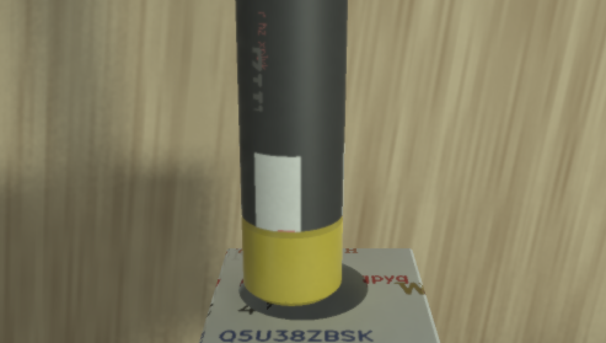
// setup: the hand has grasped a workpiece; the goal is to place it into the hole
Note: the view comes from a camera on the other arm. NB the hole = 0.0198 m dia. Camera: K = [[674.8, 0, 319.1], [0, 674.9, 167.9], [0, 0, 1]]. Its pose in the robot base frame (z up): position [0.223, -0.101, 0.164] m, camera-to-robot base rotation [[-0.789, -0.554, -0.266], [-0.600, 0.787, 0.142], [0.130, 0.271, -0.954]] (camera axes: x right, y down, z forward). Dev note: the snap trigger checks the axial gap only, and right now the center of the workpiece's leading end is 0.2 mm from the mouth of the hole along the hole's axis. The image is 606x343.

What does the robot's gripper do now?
It's lined up and straight, so slide it straight in.
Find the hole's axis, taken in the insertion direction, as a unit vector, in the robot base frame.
[-0.61, 0.79, -0.05]
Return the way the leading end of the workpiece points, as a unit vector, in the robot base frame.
[-0.60, 0.80, -0.05]
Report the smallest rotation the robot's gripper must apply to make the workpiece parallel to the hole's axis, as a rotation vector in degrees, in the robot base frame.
[0, 0, 1]
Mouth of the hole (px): (303, 286)
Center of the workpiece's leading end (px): (292, 284)
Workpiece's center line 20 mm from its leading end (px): (292, 160)
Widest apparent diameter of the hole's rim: 129 px
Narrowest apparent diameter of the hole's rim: 63 px
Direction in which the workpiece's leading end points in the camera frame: [-0.01, 0.95, 0.32]
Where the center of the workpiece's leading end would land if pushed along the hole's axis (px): (292, 285)
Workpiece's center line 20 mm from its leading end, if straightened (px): (290, 160)
